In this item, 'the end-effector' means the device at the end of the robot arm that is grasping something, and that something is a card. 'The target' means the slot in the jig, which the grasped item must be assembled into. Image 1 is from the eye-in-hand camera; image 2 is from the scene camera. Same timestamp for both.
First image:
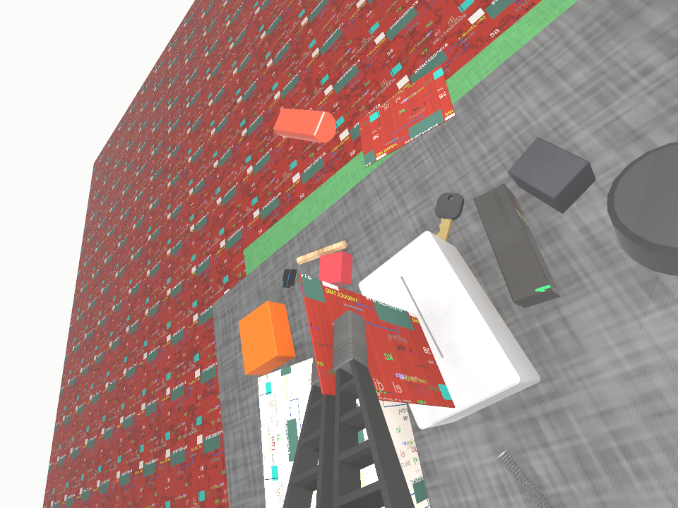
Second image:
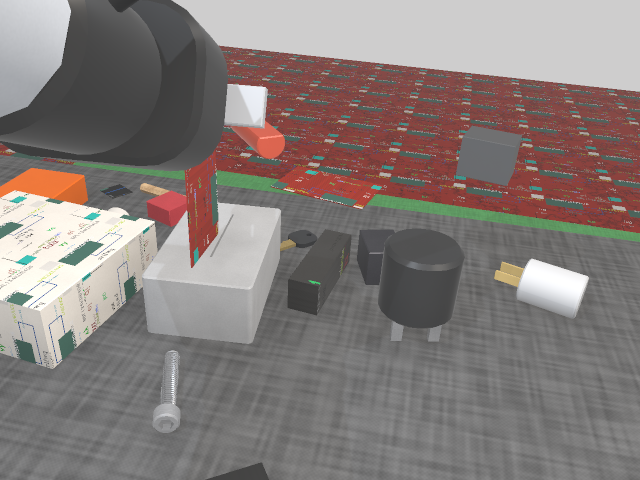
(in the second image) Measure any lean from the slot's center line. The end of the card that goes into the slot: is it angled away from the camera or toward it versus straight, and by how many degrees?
Toward the camera, 9°

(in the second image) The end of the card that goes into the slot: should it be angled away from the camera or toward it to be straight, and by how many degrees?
Away from the camera, 9°

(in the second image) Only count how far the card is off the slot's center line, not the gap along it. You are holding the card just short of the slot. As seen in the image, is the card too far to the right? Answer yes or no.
No

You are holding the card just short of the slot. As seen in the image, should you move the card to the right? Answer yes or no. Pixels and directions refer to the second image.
Yes

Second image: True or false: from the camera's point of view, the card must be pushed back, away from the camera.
True

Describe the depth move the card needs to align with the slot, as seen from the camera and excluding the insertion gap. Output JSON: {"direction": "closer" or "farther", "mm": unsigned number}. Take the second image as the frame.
{"direction": "farther", "mm": 23.8}
